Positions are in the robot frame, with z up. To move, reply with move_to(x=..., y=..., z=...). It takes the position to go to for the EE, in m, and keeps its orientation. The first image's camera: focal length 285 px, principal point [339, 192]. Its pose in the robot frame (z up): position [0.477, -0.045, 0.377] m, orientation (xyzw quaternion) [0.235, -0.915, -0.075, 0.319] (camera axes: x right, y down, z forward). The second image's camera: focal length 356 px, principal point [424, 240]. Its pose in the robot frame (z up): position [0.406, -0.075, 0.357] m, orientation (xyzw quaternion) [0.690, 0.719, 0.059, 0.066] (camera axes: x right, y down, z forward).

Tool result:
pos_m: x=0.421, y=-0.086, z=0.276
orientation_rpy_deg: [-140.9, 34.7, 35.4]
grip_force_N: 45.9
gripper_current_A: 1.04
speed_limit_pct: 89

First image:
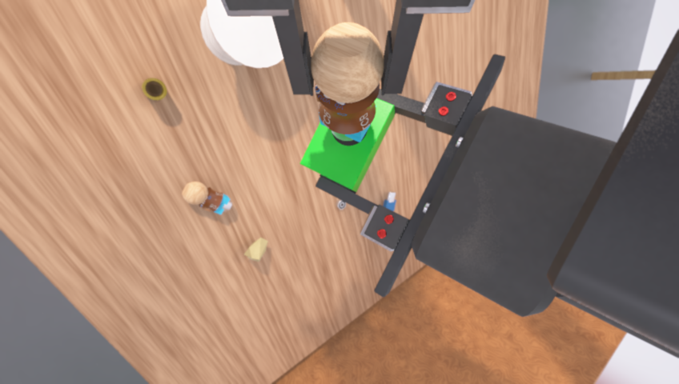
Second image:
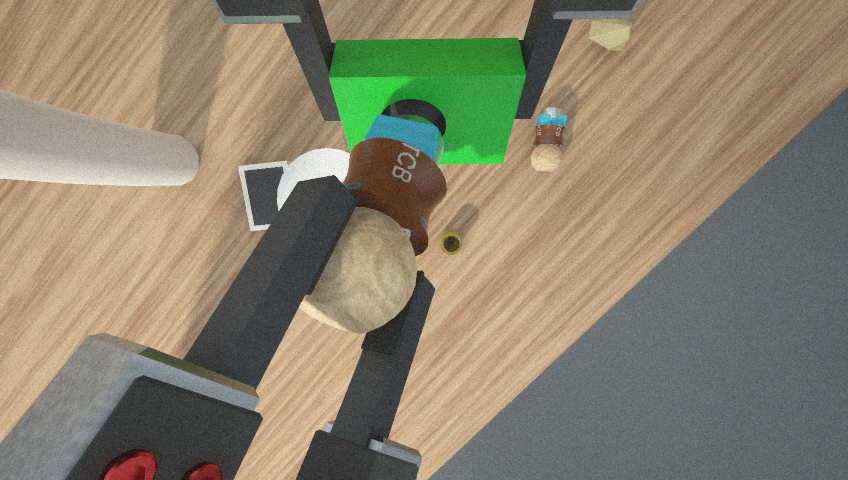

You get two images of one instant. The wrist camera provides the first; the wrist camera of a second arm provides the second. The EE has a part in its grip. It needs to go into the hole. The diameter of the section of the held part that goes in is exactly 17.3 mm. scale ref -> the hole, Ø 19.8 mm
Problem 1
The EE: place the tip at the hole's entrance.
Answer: move_to(x=0.418, y=-0.087, z=0.273)
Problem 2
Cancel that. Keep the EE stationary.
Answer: move_to(x=0.421, y=-0.086, z=0.276)
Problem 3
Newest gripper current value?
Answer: 1.04 A
